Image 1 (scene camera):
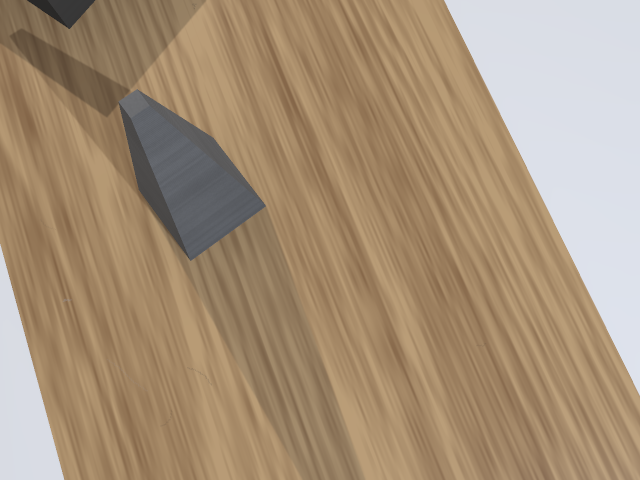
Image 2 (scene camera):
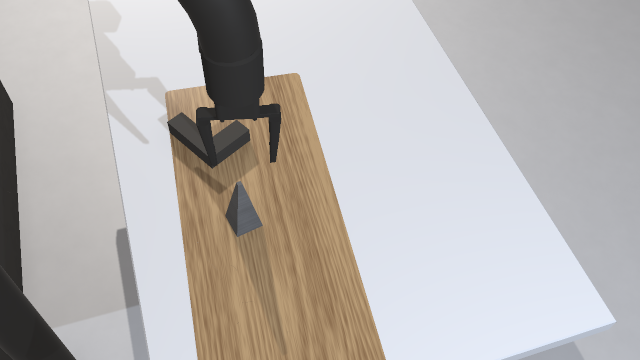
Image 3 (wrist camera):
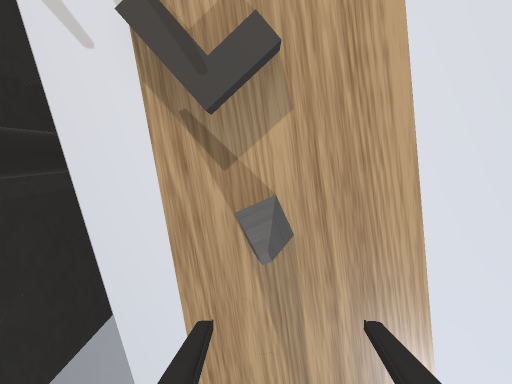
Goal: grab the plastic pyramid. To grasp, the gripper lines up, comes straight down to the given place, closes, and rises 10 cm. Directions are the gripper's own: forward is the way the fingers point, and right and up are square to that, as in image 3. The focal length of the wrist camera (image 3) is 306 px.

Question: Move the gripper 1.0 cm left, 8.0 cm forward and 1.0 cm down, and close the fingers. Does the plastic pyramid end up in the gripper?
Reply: No

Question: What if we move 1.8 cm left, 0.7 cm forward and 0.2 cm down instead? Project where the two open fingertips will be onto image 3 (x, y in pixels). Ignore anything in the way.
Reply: (174, 319) and (316, 320)
